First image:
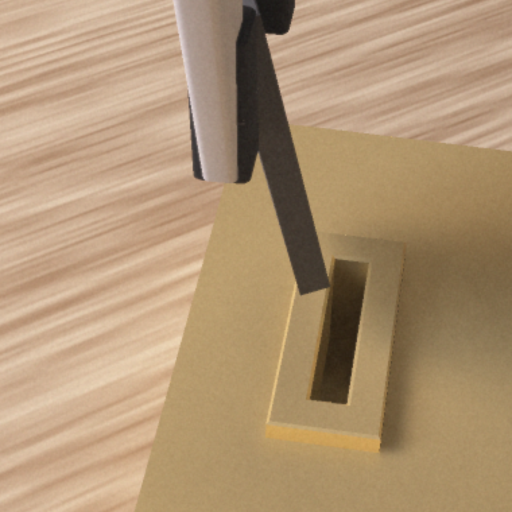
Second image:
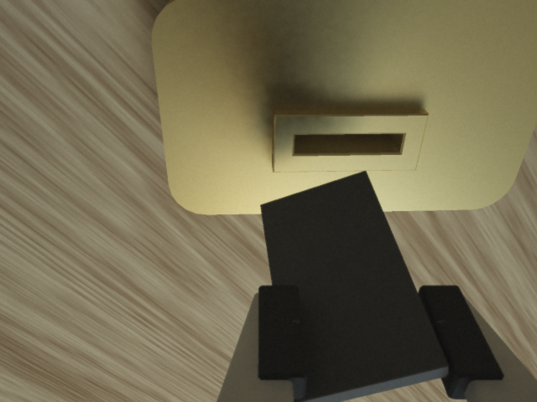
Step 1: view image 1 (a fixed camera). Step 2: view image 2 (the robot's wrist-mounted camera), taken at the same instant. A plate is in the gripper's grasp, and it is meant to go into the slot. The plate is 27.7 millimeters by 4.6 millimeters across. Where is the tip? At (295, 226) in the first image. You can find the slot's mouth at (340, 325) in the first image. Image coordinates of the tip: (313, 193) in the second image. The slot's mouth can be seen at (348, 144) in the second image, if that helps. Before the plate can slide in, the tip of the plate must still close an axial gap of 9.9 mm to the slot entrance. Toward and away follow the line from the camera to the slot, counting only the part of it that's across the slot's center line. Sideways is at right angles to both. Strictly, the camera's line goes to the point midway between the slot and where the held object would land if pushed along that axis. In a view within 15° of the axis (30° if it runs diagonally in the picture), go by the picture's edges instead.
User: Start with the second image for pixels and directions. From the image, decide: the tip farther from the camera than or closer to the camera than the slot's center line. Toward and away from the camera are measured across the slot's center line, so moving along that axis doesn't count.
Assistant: Farther

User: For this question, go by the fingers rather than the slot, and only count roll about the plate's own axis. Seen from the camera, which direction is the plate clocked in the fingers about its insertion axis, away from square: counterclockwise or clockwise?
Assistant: counterclockwise

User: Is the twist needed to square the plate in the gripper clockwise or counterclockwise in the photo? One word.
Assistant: clockwise

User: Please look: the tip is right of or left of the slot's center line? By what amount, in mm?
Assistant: 12.7 mm left

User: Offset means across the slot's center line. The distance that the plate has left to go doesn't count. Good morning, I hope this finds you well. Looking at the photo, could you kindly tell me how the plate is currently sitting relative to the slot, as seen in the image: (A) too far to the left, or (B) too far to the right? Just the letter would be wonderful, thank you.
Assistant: A

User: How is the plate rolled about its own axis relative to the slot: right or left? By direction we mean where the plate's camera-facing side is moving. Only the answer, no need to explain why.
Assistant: Left

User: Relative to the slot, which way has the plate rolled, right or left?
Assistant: Left

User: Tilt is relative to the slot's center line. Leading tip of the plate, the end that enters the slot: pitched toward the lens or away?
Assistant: Toward the lens

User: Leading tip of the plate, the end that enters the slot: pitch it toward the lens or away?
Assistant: Away
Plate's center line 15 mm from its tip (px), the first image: (276, 156)
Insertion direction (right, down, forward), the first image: [-0.05, 0.68, 0.73]
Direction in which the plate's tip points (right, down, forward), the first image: [0.16, 0.65, 0.75]
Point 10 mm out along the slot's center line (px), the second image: (357, 162)
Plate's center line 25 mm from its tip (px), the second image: (336, 272)
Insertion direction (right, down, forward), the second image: [-0.05, -0.55, 0.84]
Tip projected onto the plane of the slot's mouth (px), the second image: (308, 174)
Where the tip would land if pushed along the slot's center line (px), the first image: (293, 271)
